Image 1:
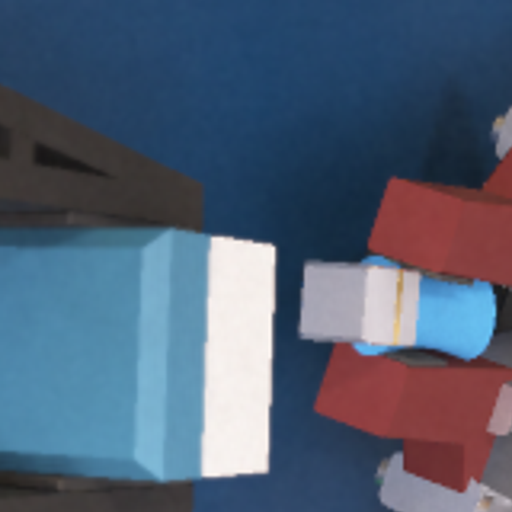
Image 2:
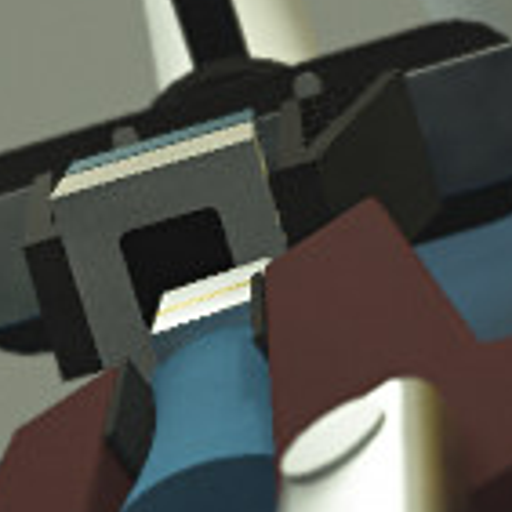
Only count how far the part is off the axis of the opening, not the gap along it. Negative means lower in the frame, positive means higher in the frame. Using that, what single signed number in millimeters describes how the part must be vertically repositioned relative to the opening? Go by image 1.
-6.7 mm

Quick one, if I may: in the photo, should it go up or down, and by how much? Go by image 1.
Down, 6.7 mm

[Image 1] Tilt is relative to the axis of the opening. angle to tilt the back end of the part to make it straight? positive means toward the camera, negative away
-2°

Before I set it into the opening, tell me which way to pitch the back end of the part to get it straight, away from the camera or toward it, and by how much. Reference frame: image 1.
Away from the camera by 2°

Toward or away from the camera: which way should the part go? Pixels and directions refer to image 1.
Away from the camera
